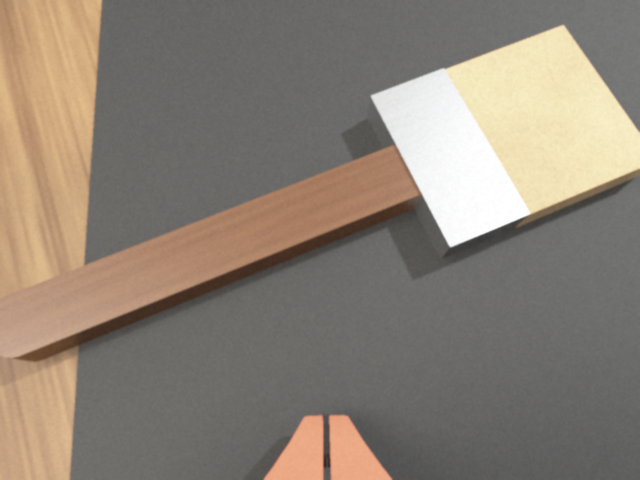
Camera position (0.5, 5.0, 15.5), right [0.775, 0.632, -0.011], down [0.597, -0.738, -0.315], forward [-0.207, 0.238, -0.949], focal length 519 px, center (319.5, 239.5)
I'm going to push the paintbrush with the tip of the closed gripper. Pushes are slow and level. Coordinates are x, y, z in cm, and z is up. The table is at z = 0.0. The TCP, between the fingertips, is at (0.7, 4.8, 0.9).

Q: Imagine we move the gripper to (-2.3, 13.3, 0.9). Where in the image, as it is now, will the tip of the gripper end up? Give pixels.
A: (422, 139)

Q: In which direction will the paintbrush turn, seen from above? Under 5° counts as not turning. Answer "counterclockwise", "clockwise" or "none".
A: none
